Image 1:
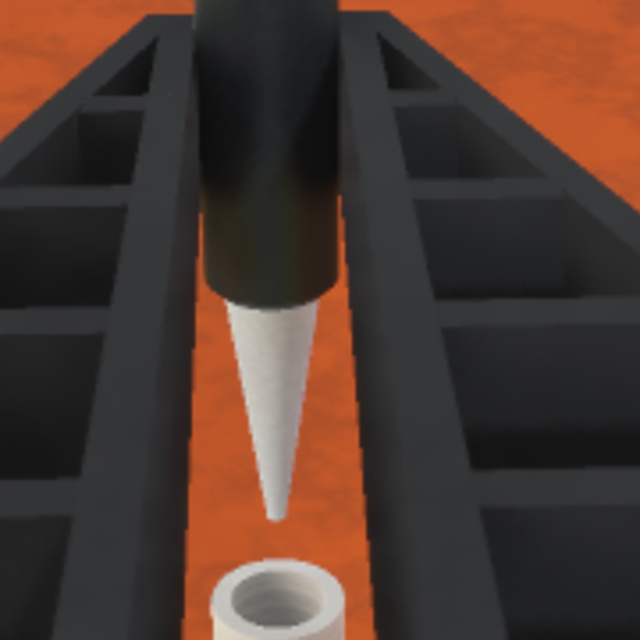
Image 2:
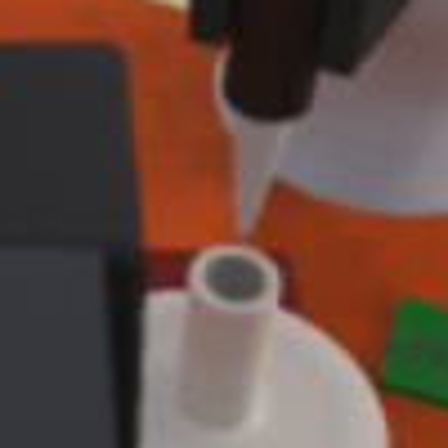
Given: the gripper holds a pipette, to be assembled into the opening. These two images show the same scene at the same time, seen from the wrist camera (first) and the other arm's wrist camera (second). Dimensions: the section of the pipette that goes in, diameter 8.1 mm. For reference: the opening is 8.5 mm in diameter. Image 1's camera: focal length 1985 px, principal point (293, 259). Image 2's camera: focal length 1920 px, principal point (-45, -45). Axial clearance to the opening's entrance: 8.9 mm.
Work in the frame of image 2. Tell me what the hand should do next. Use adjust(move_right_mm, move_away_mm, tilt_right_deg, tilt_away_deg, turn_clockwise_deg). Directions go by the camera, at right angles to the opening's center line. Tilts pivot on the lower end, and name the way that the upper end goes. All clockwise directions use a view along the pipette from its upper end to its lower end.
adjust(0.0, 0.1, 0, 0, 0)
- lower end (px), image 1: (276, 515)
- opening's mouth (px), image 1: (278, 598)
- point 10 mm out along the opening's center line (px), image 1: (276, 504)
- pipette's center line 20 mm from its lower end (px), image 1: (272, 313)
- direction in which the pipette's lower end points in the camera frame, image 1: [0.01, 0.89, 0.45]
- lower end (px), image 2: (243, 231)
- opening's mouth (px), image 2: (235, 278)
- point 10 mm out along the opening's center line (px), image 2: (244, 224)
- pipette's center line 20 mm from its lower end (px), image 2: (263, 115)
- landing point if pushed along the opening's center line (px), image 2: (235, 278)
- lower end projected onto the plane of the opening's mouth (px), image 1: (278, 597)
